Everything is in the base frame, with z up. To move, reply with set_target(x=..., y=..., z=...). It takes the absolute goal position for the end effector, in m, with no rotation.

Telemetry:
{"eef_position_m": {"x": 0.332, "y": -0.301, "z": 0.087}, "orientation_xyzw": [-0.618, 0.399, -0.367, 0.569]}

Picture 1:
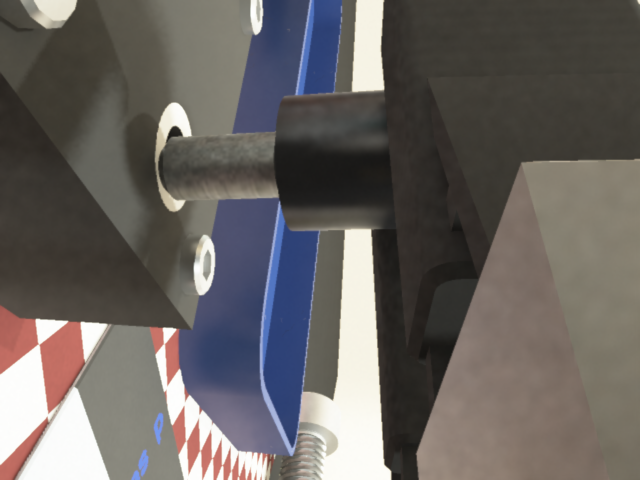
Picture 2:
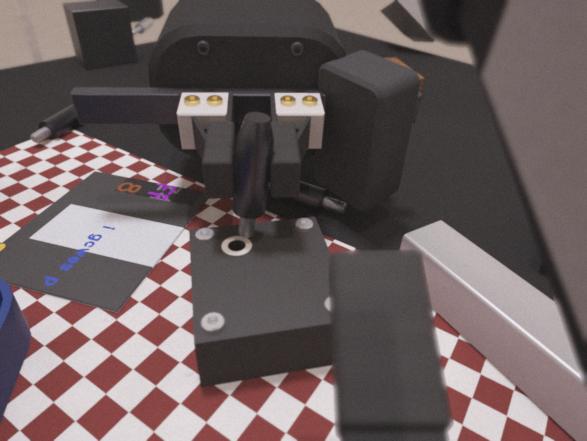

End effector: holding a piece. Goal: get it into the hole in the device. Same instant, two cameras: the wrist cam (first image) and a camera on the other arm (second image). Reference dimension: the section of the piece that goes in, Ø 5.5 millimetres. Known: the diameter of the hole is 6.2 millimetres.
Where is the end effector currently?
{"x": 0.332, "y": -0.301, "z": 0.087}
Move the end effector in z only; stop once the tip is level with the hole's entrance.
set_target(x=0.332, y=-0.301, z=0.086)
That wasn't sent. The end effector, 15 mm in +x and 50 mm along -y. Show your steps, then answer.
Now at {"x": 0.332, "y": -0.301, "z": 0.087}
Move by {"x": 0.015, "y": -0.050, "z": 0.000}
x: 0.332 + 0.015 = 0.347
y: -0.301 - 0.050 = -0.351
z: 0.087 + 0.000 = 0.087
=> set_target(x=0.347, y=-0.351, z=0.087)
